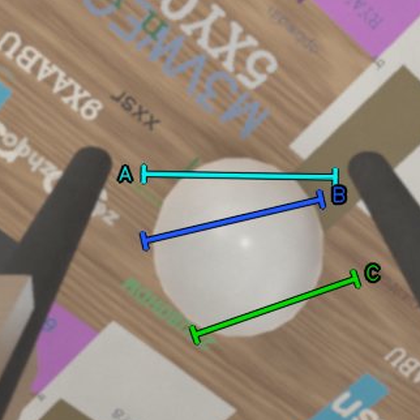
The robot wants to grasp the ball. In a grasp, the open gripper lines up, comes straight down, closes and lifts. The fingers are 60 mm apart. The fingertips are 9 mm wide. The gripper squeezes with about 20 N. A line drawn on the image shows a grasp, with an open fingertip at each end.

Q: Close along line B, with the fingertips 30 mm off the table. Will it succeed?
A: Yes.
